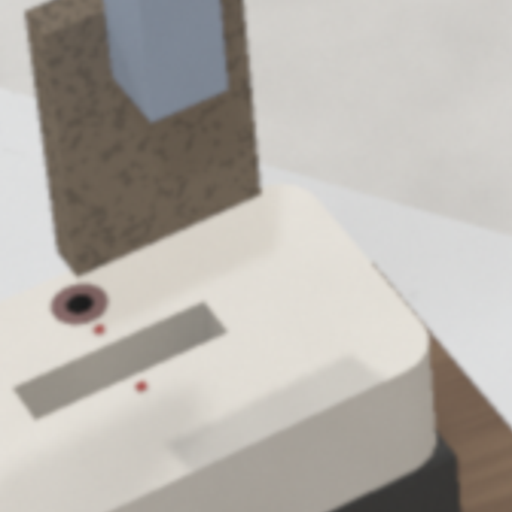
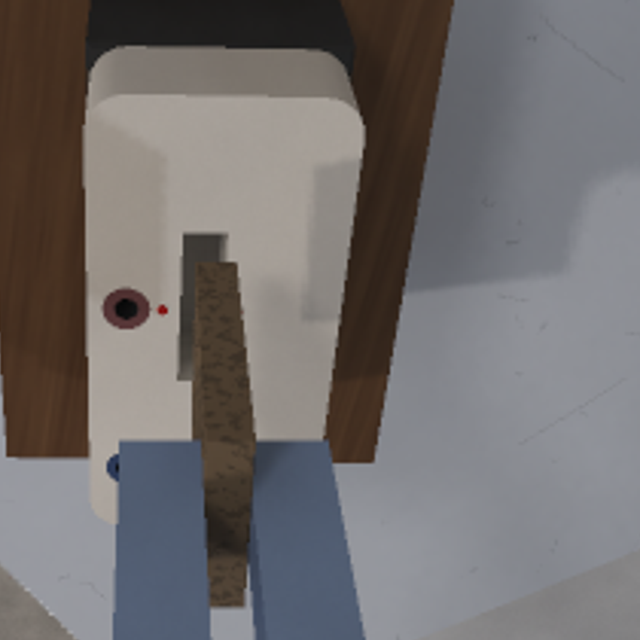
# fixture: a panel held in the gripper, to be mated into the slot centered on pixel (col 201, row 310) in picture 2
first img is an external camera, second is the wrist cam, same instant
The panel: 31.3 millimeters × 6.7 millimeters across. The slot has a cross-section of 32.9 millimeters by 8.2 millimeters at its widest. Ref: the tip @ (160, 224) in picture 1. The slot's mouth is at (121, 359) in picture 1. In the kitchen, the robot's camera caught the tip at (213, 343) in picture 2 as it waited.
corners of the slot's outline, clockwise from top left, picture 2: (183, 232), (228, 233), (218, 381), (177, 380)
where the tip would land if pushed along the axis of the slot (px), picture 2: (208, 269)

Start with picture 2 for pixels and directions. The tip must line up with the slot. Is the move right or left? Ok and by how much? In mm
left, 1.7 mm

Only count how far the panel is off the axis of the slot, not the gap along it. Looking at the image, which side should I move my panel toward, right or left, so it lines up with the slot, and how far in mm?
Left, 1.7 mm

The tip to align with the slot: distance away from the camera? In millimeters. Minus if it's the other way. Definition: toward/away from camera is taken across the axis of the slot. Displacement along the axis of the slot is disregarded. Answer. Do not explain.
8.6

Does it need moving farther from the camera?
Yes.
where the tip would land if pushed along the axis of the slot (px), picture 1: (174, 339)
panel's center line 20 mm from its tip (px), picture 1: (149, 126)
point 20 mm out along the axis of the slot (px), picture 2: (204, 369)
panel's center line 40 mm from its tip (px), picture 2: (223, 492)
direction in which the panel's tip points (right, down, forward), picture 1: [-0.01, 0.82, 0.57]
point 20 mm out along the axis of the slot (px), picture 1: (108, 266)
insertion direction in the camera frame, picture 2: [0.00, -0.64, 0.77]
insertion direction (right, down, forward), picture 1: [0.00, 0.82, 0.58]

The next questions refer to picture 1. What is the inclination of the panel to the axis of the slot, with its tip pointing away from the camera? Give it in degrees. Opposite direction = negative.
0
